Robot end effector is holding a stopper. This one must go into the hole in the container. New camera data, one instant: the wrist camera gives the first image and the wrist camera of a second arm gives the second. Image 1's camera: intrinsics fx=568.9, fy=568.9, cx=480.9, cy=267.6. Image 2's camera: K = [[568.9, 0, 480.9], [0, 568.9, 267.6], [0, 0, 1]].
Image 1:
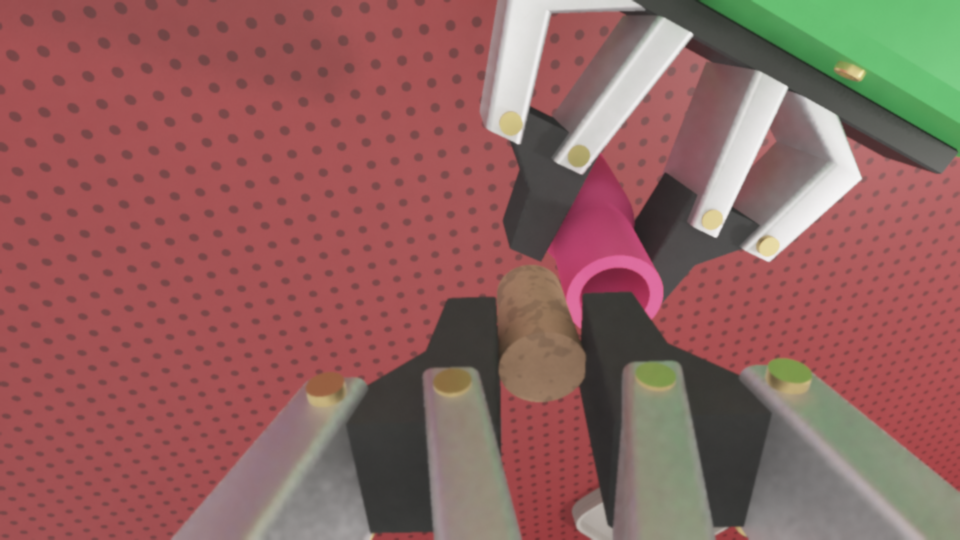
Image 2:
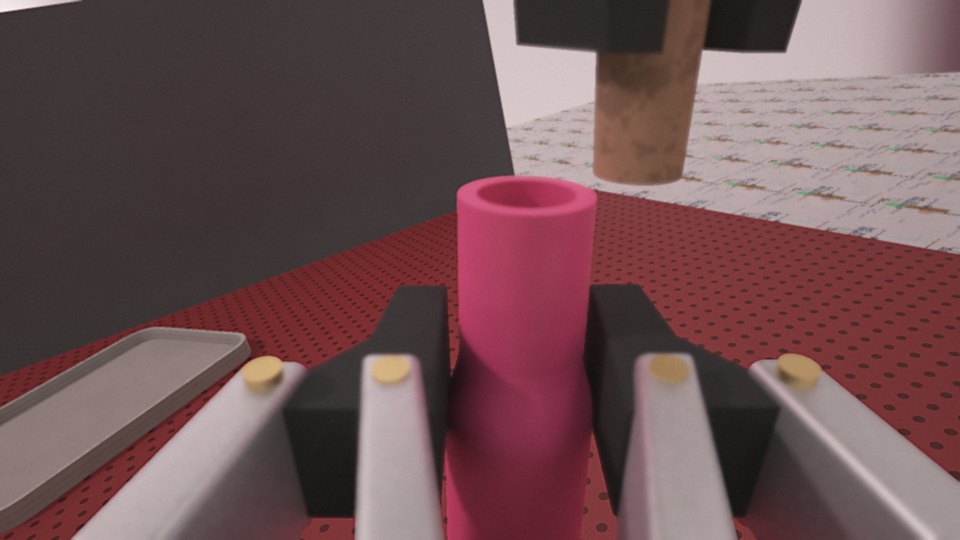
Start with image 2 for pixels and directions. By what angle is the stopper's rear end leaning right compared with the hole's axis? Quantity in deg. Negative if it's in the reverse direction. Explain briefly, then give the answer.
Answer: Tip at x=636, y=173
10 mm back along its center line: x=643, y=100
If it were straight, that would be at x=645, y=100
The difference has a component of 1.9 px left
At about 7.64 px/mm, that's 1.9 / 7.64 = 0.2 mm
Its rear end leans asin(0.2 / 10) = 1° that way, so its tip points right
So: -1
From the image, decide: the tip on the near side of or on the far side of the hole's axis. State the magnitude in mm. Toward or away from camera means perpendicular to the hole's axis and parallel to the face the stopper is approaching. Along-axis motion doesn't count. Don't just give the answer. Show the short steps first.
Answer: Image 2: tip at x=636, y=173, hole at x=526, y=193
Image 1: tip at x=529, y=292, hole at x=614, y=298
Let g be the gap along the axis, d the offset away from image 2's camera, and s the offset to the right in image 2
s ≈ 14.8 mm
In image 2 it looks 3.2 mm out along the axis: 0.96 g + 0.28 d - 0.03 s = 3.2
In image 1 it looks -14.5 mm across the axis (right is positive): -0.86 d - 0.51 s = -14.5
Solving: g = 1.4 mm, d = 8.1 mm
So: Far side, 8.1 mm
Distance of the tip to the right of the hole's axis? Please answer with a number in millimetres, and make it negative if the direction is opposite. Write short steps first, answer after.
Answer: Tip at x=636, y=173, hole at x=526, y=193
Gap along the axis ≈ 1.4 mm
Pushed straight in, it lands at x=635, y=183
Its miss has a component of 107.8 px right
Scale that way ≈ 7.31 px/mm
Offset = 107.8 / 7.31 = 14.7 mm
So: 14.7
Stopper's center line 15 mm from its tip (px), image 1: x=537, y=340
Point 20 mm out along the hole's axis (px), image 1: x=639, y=363
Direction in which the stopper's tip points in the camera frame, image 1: [-0.02, -0.49, 0.87]
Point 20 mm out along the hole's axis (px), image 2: x=532, y=32
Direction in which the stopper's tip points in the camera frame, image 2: [0.02, 0.91, 0.41]
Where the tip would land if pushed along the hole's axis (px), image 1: x=528, y=289
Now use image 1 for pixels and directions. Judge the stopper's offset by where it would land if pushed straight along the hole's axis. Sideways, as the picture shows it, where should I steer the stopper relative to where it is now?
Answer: Further right
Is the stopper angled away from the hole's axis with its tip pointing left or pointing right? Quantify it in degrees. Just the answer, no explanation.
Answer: Left, 1 deg
